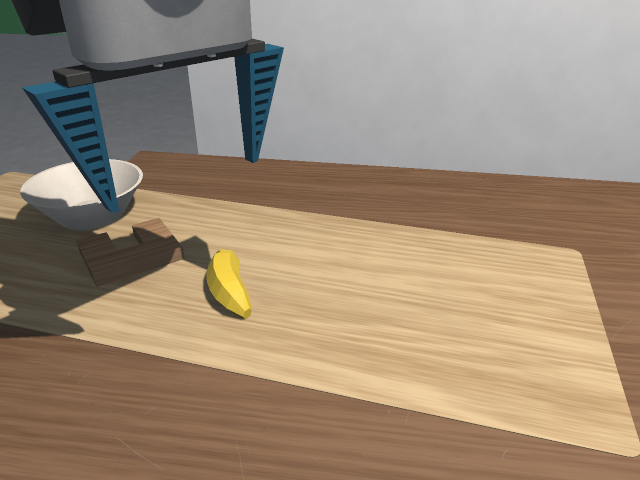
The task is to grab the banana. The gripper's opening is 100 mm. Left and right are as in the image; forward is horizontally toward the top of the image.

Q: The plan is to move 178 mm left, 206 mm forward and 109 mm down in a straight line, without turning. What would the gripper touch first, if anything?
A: The bowl
